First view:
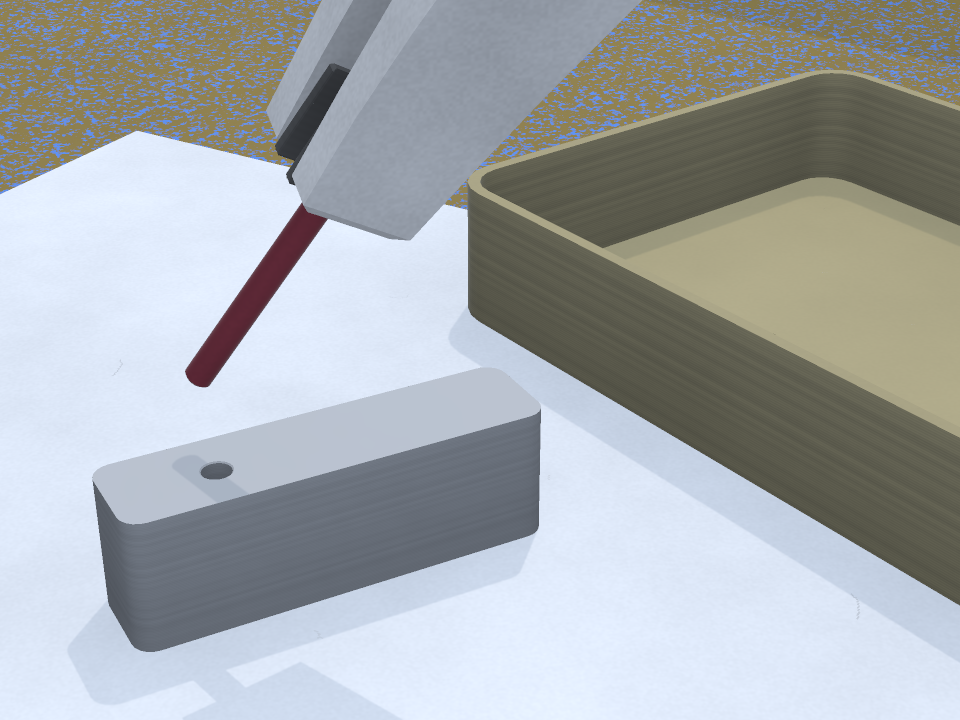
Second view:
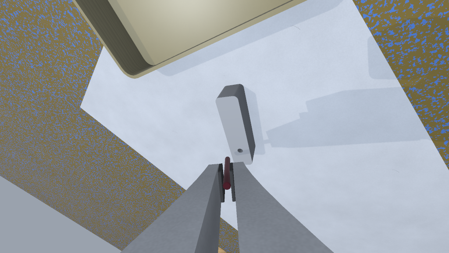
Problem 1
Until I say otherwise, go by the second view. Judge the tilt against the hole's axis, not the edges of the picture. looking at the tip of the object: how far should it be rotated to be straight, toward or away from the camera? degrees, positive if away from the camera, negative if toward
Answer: -34°

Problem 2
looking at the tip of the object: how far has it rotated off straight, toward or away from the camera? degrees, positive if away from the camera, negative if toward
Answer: +34°

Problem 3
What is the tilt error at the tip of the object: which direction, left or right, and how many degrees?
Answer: Left, 6°

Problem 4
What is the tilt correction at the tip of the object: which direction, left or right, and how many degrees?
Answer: Right, 6°

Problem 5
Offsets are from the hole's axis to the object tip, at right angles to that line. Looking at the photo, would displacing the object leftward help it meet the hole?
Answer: No

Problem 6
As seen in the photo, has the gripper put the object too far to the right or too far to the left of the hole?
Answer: It has put it too far to the left.

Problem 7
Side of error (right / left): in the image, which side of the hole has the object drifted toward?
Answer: Left

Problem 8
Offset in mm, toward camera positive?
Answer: -2.9 mm
